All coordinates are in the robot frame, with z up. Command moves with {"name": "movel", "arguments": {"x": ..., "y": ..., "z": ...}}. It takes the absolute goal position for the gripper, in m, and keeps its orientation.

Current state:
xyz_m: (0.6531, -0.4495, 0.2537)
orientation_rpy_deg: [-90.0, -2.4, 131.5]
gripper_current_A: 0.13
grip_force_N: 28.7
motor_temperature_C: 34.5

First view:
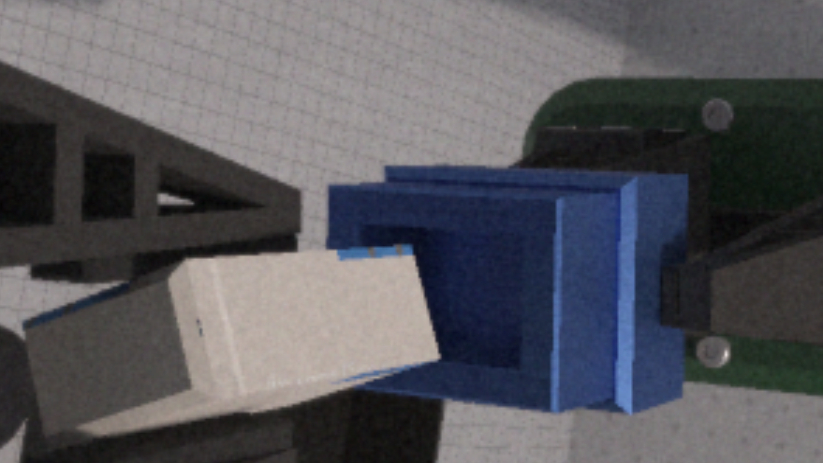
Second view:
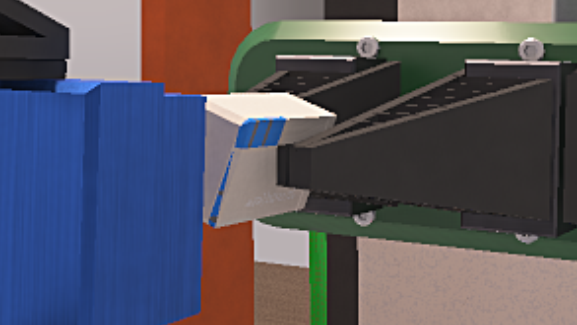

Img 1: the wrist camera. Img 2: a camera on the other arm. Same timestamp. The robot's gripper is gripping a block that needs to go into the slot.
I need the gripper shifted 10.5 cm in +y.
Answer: {"name": "movel", "arguments": {"x": 0.6531, "y": -0.3445, "z": 0.2537}}
